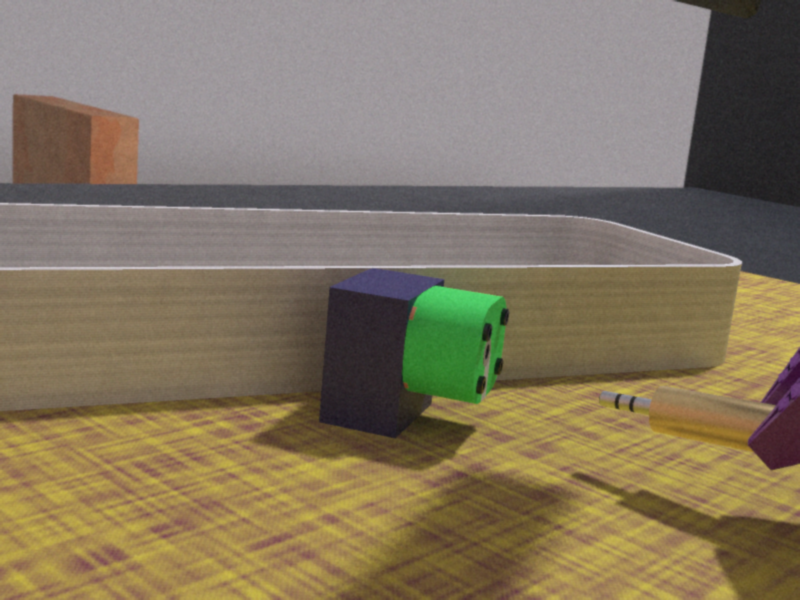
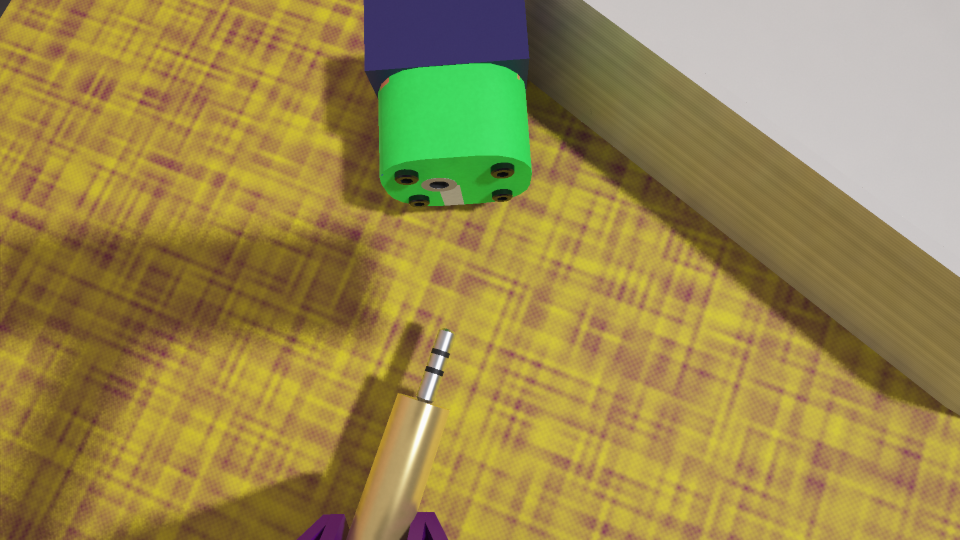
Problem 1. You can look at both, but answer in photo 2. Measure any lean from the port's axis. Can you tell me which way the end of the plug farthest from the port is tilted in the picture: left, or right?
Left

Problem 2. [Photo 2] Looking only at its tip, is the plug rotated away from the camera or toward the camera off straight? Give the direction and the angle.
Away from the camera, 4°

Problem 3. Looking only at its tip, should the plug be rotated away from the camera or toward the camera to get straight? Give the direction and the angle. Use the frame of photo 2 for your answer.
Toward the camera, 4°

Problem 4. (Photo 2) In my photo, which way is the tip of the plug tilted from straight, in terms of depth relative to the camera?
Away from the camera

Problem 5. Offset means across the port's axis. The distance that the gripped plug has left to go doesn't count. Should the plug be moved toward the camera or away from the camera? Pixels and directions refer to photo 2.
toward the camera
